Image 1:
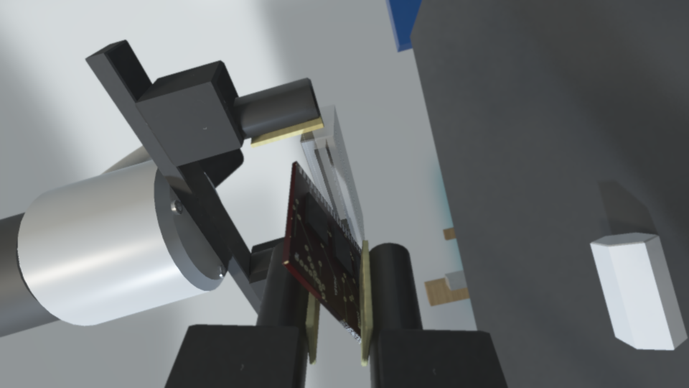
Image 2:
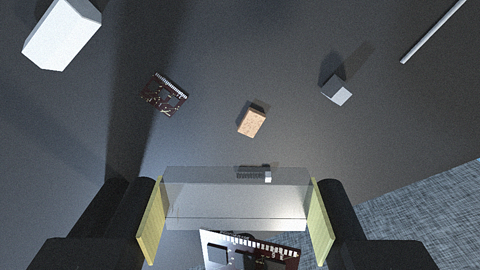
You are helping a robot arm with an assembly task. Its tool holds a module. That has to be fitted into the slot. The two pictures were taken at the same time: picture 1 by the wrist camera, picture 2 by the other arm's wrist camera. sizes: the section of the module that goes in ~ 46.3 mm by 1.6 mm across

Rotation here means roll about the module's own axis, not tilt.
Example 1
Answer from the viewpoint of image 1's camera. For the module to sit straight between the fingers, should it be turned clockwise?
Yes
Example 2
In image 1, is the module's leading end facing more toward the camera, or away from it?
Away
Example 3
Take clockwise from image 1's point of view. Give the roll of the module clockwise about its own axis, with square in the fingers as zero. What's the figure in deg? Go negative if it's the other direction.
-30
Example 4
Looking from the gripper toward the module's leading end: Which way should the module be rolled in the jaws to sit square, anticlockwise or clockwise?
Clockwise
